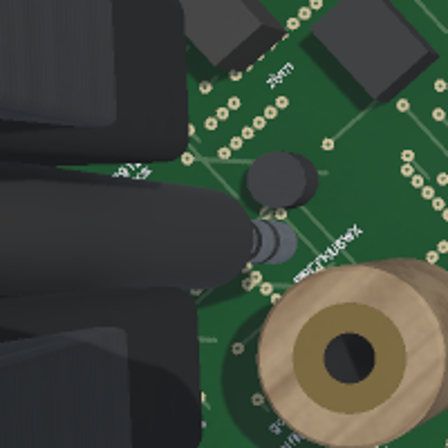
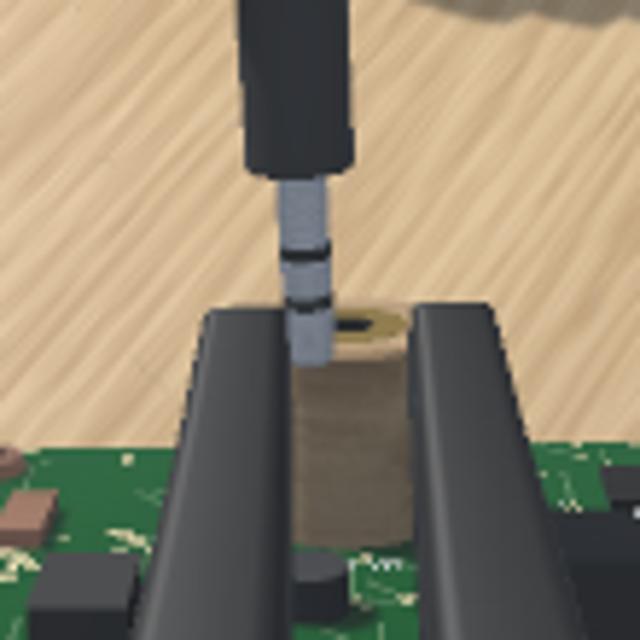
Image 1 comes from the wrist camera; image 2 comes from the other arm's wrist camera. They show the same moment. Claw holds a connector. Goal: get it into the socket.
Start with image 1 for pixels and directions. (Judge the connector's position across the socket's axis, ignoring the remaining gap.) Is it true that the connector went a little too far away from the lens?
Yes
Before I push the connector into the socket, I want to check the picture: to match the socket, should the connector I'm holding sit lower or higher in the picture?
lower
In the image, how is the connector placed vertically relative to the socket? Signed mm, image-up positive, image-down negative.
+10.6 mm
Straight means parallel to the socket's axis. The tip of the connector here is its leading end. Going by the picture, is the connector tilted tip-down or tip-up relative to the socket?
tip-down
